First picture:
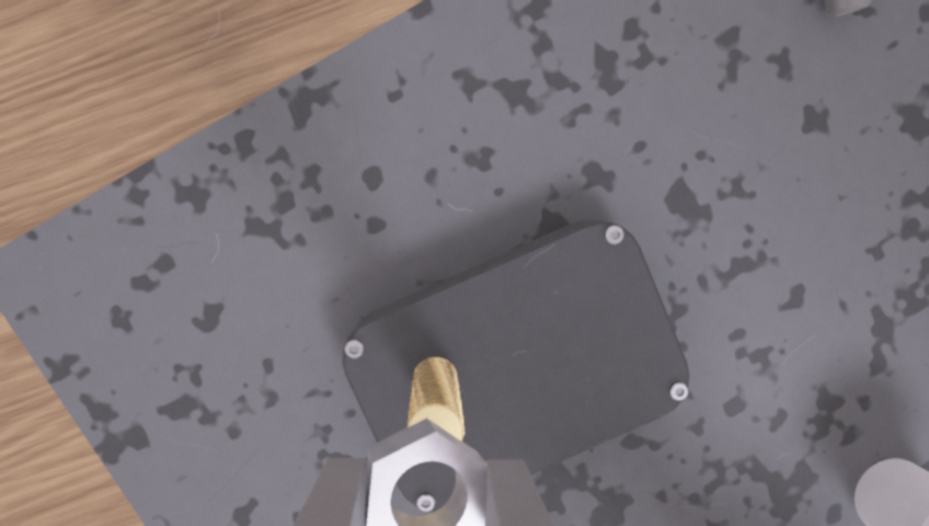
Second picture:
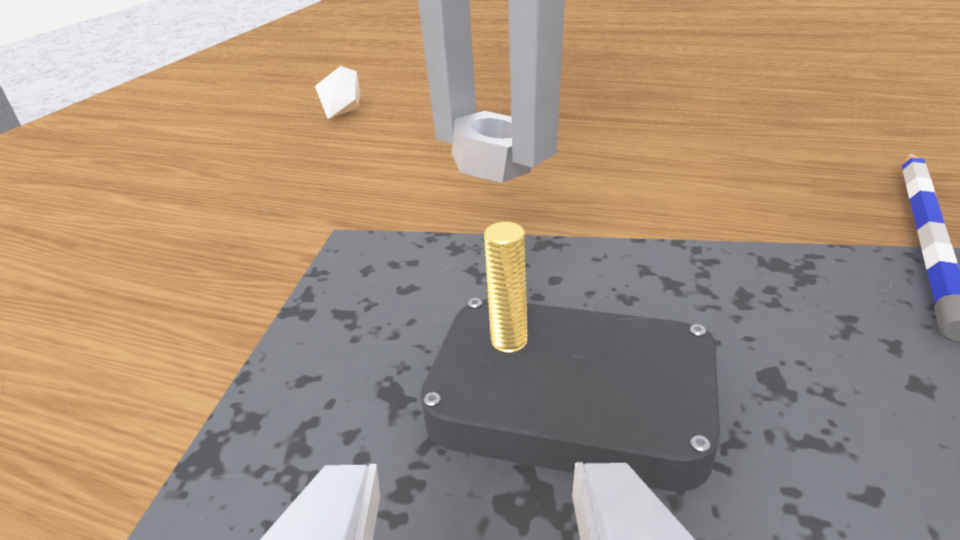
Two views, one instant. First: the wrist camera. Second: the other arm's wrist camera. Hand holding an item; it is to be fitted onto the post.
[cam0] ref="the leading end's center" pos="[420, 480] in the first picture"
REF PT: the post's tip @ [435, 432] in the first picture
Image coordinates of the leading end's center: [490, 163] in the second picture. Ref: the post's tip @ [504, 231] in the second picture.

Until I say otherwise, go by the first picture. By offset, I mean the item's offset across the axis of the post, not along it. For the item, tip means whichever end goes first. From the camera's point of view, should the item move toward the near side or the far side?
Toward the near side.

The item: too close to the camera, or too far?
Too far

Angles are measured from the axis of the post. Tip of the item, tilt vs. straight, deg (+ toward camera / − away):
-6°

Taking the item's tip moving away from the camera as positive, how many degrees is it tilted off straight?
6°

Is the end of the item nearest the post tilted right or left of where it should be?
left

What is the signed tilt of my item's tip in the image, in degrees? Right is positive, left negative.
-9°
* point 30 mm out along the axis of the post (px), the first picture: [436, 496]
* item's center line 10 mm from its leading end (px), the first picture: [429, 499]
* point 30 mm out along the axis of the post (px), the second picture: [499, 133]
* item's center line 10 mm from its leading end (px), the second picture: [495, 128]
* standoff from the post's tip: 21.1 mm
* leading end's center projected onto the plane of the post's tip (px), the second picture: [494, 230]
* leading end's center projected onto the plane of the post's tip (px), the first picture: [422, 437]

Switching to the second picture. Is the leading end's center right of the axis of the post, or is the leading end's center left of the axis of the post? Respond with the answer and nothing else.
left

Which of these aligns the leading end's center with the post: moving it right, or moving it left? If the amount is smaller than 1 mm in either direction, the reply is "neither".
right

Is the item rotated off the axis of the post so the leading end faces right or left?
left
